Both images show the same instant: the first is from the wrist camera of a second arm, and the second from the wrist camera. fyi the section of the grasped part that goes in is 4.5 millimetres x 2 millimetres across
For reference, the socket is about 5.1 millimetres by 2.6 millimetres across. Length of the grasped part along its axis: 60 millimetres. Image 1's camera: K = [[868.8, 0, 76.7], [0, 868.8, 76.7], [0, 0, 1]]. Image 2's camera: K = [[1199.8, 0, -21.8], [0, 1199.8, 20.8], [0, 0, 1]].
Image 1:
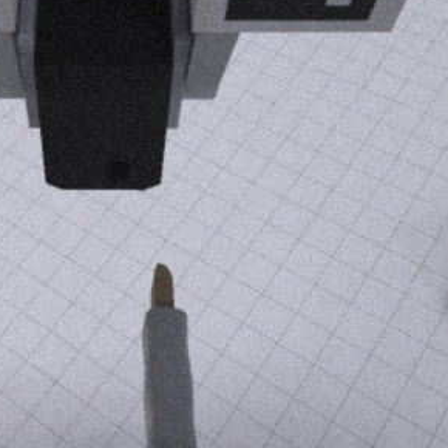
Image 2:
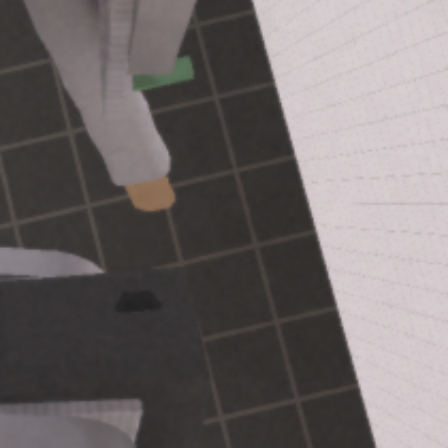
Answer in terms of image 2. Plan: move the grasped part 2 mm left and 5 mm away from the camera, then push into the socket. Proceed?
Not yet. That move goes the wrong way. Tilt the grasped part's rear end 17 degrees right and 5 degrees away from the camera, pivoting on its tip. Twist it 5 degrees counterclockwise, as seen from its rear end. Move the grasped part 2 mm left and 5 mm towards the camera. Then slide it straight in.
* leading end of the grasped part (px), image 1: [161, 270]
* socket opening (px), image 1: [118, 171]
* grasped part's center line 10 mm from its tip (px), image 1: [165, 345]
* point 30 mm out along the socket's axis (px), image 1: [121, 441]
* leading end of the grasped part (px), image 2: [158, 205]
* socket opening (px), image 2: [137, 300]
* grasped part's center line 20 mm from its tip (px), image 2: [106, 94]
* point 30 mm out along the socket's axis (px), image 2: [149, 128]
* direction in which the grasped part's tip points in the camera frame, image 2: [0.36, 0.64, 0.68]
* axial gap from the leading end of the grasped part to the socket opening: 11 mm
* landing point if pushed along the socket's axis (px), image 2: [154, 263]
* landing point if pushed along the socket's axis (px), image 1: [157, 182]

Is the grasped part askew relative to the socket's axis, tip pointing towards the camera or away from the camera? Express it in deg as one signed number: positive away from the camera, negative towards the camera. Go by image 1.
+18

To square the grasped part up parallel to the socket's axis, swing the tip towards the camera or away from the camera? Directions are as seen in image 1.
towards
